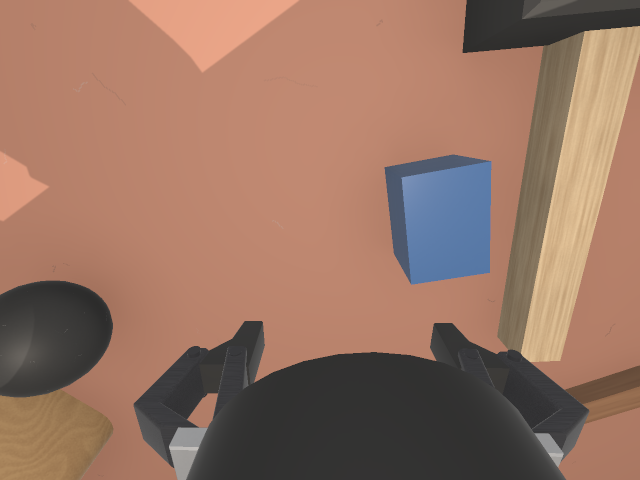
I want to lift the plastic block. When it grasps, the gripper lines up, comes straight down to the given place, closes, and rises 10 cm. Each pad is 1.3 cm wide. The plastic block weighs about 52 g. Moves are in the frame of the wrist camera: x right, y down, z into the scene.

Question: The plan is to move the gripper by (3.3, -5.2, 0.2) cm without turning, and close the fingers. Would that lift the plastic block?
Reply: Yes.

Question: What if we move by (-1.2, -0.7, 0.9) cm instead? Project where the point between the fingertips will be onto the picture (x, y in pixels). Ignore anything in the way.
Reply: (319, 313)

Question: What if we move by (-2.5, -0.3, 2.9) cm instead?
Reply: (295, 311)
